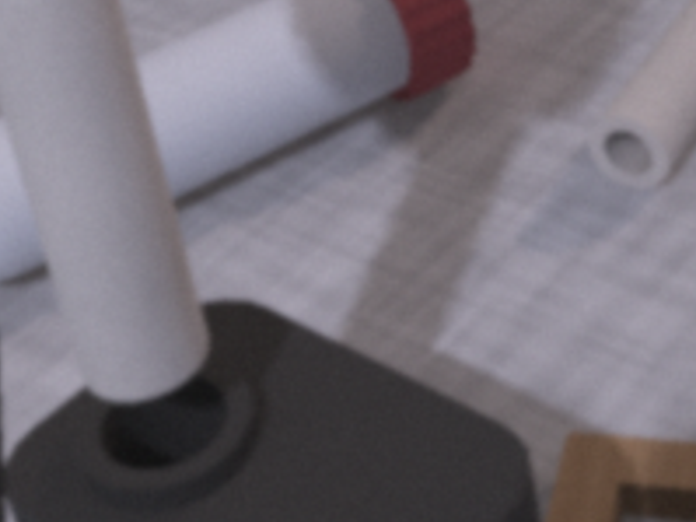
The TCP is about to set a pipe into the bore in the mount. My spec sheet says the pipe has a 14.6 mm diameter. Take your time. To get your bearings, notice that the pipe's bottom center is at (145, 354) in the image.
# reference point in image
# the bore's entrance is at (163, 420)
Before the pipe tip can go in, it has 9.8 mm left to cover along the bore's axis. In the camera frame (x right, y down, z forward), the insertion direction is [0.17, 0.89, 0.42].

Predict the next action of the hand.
It's lined up and straight, so slide it straight in.
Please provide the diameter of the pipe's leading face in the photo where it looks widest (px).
132
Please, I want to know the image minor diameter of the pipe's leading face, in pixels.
82
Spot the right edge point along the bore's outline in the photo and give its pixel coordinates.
(226, 399)
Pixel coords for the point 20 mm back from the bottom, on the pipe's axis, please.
(104, 210)
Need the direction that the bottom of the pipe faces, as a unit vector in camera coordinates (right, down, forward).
[0.17, 0.89, 0.42]
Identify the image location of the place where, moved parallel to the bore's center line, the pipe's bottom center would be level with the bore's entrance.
(163, 420)
